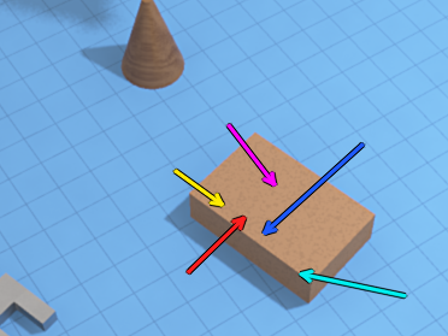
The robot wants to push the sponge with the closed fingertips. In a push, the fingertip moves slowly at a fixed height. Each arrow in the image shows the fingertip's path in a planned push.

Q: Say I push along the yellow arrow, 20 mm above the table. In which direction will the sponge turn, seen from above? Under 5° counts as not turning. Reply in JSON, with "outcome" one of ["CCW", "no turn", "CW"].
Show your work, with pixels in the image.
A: The push goes from [175, 171] to [221, 204].
In the image, it goes mostly right.
The center of mass is at [281, 215]. Projected to the push's height, it's at [281, 209].
The push's line passes below the center of mass.
Pushing right, below the center of mass, turns it counterclockwise.
Answer: {"outcome": "CCW"}
